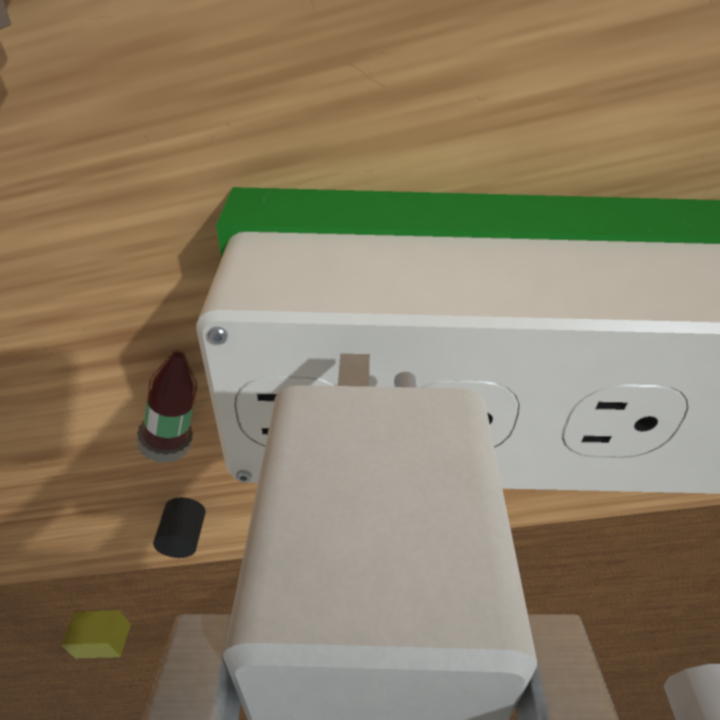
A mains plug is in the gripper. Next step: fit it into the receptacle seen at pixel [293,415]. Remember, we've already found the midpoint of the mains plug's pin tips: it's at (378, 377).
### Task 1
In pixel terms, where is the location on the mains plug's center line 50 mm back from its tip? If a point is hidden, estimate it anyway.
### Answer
(377, 597)
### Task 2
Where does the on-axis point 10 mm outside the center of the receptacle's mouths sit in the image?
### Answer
(289, 445)
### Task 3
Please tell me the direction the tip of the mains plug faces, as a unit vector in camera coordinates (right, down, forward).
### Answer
[0.03, -0.65, 0.76]
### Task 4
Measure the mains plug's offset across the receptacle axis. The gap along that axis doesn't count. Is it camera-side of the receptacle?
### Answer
Yes.
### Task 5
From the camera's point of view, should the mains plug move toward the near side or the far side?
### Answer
Toward the far side.
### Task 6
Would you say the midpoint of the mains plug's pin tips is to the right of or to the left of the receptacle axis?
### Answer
Right
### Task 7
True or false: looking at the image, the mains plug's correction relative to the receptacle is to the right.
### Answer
False
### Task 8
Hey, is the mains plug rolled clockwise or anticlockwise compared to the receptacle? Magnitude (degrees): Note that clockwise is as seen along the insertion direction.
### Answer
Anticlockwise, 1°
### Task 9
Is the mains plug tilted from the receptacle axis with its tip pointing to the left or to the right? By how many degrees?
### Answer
Right, 1°
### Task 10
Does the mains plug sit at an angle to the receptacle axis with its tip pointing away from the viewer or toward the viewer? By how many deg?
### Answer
0°
